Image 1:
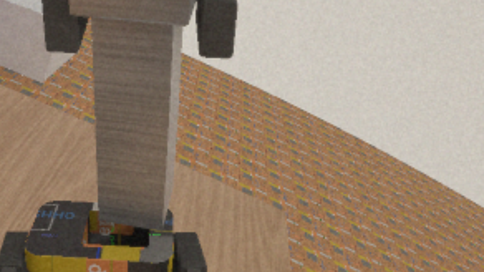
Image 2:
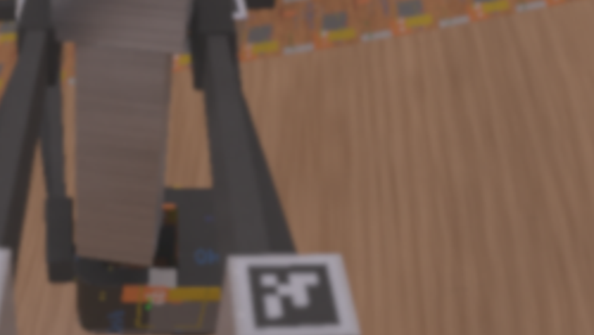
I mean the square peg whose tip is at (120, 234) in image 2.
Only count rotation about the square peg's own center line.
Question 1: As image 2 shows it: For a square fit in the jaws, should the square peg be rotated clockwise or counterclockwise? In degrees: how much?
Counterclockwise, 9 deg
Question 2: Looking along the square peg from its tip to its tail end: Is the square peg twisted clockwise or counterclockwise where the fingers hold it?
Counterclockwise
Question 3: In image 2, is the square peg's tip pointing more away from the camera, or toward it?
Away
